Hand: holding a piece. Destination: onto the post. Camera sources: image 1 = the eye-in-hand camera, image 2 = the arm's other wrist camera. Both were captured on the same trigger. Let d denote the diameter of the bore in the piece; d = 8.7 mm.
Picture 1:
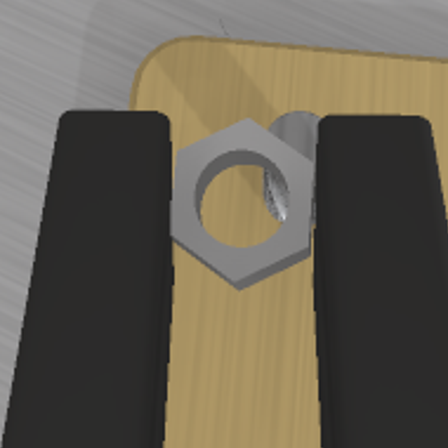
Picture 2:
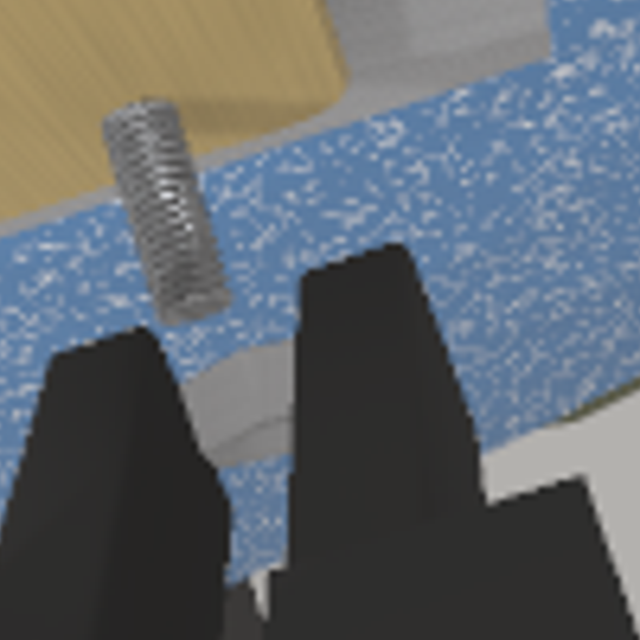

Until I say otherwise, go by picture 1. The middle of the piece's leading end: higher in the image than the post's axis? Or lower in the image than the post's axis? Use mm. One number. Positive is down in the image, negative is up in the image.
8.4
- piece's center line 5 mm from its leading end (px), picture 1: (242, 201)
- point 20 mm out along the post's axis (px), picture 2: (254, 509)
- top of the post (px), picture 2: (195, 311)
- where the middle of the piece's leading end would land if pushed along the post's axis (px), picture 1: (247, 231)
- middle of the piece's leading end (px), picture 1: (246, 210)
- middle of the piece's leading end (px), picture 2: (253, 368)
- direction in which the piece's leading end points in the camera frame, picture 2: [-0.33, -0.92, 0.23]
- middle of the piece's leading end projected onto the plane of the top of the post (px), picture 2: (225, 274)
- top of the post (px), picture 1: (300, 147)
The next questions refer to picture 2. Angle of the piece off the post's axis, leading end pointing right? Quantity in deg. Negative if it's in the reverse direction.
-2
